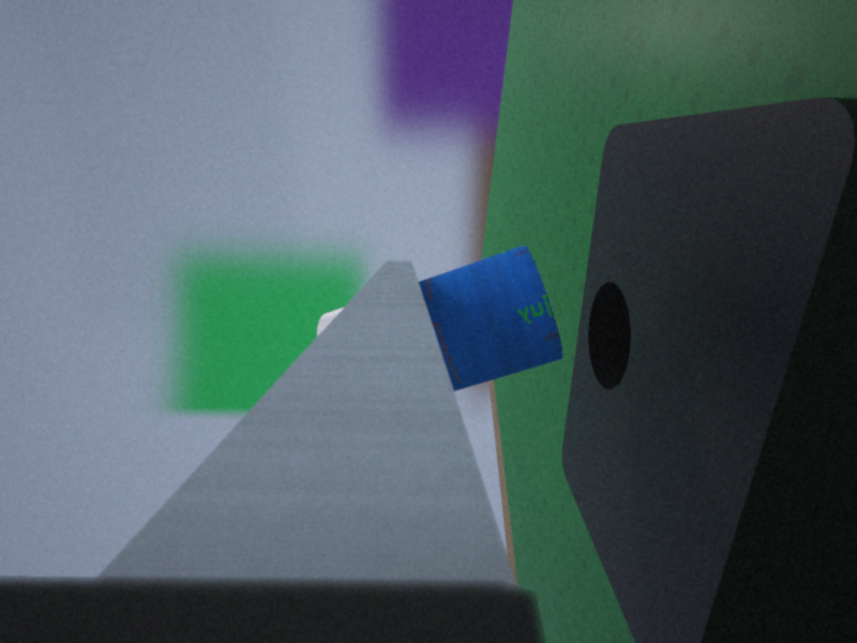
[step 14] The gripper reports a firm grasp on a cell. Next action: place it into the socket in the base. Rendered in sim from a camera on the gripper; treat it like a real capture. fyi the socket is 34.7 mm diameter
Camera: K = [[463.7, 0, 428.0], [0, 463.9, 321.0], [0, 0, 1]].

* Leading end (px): (543,301)
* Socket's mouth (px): (607,335)
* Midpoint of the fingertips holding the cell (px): (400,331)
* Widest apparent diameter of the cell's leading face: 119 px
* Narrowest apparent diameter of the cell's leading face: 11 px
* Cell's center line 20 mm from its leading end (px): (474,323)
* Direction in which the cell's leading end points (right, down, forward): [0.94, -0.31, -0.15]
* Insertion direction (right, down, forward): [1.00, 0.02, 0.01]
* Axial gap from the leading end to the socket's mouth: 26.2 mm
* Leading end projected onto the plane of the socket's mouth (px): (638,302)
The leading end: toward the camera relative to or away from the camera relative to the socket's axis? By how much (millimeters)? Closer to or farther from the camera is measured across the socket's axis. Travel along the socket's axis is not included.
Toward, 21.4 mm
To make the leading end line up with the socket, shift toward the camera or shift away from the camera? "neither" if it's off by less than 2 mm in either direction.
Away
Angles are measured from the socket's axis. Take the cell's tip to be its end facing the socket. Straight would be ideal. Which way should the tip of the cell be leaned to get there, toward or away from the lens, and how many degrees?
Away from the lens, 10°
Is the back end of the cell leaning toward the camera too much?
No
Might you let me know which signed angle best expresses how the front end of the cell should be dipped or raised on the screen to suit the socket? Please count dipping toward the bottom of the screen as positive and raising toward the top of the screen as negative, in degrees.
+19°
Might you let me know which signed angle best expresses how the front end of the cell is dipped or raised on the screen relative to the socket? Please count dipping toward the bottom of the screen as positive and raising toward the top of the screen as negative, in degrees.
-19°
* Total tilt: 21 degrees
